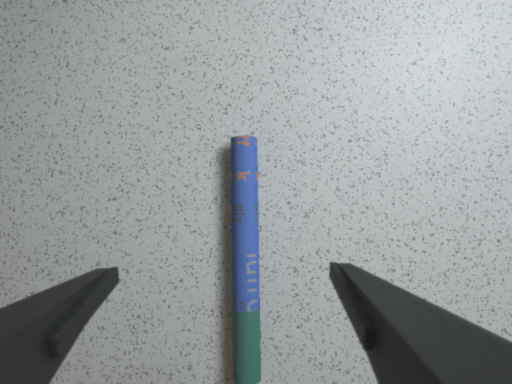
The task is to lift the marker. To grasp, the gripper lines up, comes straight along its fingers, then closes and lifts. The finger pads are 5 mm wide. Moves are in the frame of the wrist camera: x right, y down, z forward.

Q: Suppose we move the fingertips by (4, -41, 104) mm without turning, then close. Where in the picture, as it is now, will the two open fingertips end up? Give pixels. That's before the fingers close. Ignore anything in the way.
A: (187, 167) and (302, 164)

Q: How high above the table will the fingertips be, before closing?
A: 10 mm

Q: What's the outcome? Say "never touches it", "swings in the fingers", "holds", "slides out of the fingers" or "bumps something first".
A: holds
